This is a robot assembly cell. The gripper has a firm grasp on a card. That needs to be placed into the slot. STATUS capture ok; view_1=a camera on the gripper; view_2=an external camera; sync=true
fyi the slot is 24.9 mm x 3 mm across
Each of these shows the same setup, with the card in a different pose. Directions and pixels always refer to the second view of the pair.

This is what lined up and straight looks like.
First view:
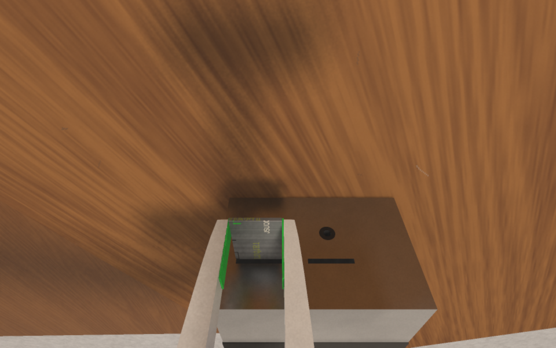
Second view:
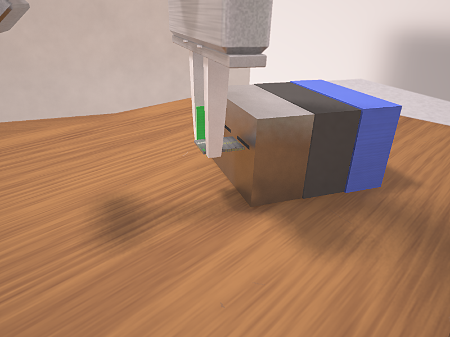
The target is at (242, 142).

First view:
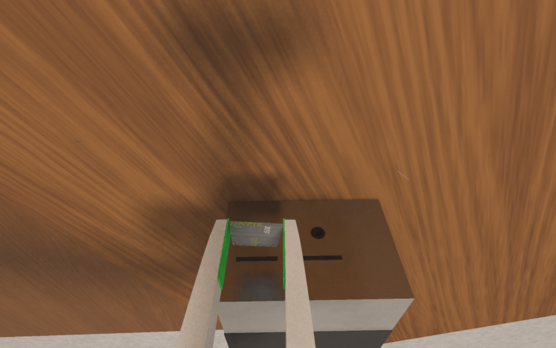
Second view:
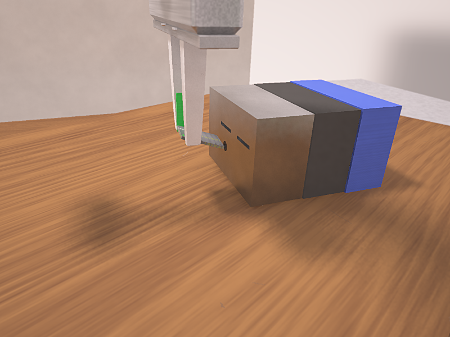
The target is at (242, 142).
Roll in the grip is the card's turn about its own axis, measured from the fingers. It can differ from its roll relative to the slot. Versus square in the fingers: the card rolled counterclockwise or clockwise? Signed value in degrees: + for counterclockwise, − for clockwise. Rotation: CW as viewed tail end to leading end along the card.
-1

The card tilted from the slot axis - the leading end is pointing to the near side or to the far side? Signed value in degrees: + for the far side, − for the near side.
+2

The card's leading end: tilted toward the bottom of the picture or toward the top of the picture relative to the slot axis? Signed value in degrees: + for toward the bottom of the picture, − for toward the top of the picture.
+18

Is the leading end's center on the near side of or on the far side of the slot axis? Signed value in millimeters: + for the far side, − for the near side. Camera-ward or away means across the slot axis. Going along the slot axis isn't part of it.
-0.8

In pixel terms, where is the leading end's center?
(220, 141)

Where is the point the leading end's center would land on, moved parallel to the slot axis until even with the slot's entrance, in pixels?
(243, 139)

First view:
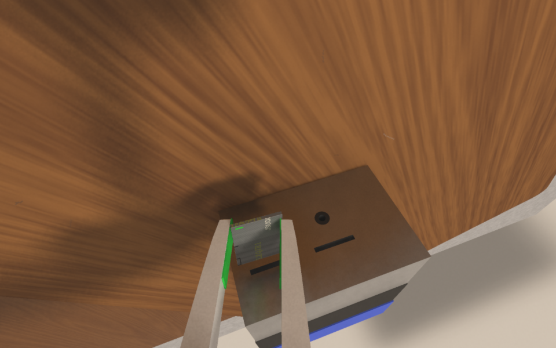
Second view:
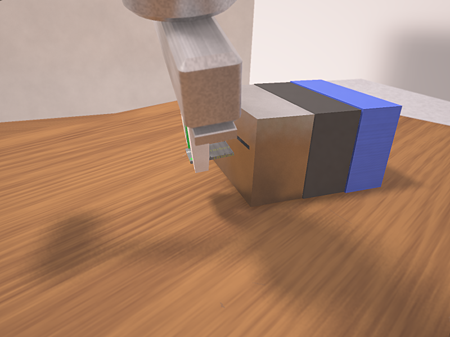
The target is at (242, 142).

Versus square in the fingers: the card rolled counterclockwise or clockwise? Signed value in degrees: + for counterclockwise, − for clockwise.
+19

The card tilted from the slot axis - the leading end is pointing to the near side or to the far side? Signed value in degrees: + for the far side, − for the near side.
-8

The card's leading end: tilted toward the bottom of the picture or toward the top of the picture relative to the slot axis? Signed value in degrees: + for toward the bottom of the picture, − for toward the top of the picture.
-5

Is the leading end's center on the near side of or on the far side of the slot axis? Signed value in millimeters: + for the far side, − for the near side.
-4.3

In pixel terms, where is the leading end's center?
(229, 147)

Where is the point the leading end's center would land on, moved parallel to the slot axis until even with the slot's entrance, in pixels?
(245, 146)

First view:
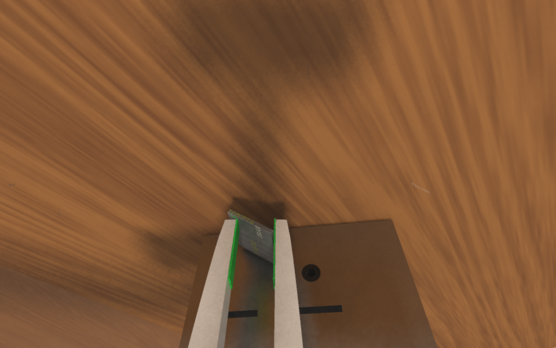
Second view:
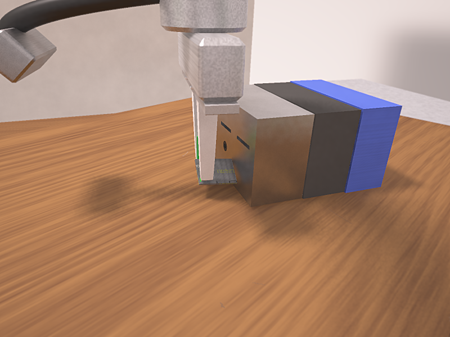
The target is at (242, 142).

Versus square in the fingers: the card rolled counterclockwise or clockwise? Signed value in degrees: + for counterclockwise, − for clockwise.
-31

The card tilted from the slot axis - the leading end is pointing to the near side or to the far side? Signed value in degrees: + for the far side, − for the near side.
-1

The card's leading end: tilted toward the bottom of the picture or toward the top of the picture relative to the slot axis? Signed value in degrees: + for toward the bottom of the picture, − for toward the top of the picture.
+6

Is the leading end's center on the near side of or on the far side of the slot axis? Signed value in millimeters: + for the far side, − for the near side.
+23.5

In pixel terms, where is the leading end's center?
(234, 170)

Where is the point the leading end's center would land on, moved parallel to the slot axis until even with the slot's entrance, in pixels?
(235, 170)

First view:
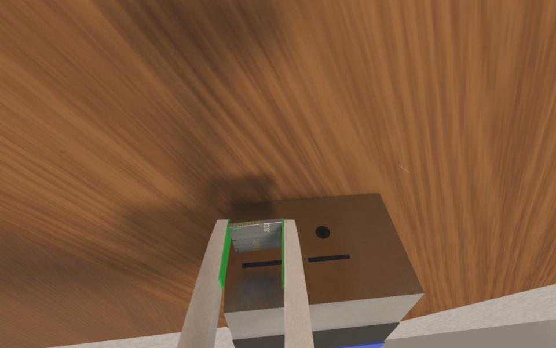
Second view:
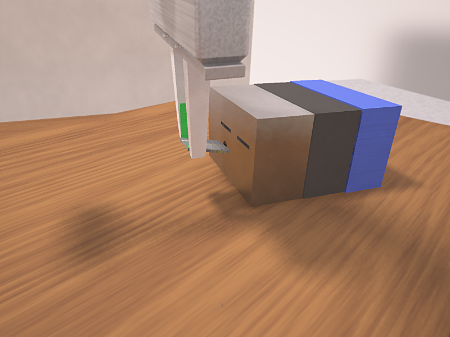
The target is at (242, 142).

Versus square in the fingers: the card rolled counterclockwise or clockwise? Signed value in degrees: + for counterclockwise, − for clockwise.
+7

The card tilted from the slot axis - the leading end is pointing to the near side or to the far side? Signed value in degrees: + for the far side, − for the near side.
+4

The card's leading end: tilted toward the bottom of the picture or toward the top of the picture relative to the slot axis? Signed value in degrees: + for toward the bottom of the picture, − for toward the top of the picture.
+9

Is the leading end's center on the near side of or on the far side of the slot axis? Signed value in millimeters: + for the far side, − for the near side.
-1.8

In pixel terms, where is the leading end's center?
(224, 146)

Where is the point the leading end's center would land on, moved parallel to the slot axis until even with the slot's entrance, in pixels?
(244, 144)

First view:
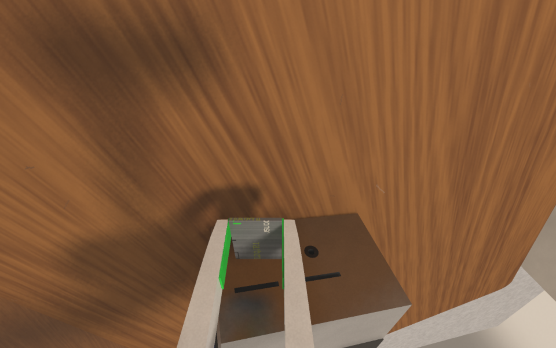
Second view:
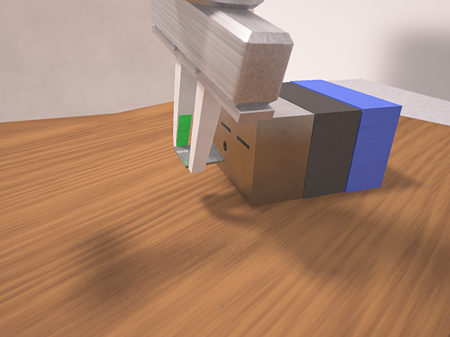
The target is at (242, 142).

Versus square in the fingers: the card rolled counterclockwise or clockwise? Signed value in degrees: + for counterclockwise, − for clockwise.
0

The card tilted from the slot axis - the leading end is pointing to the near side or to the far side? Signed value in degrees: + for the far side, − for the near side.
+9

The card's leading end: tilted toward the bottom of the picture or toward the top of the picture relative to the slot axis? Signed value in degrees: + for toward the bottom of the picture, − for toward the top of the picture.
-2

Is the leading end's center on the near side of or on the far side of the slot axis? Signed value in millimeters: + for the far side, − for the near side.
+2.5

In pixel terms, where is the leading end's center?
(218, 151)

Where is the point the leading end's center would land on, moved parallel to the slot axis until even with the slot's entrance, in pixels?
(242, 148)
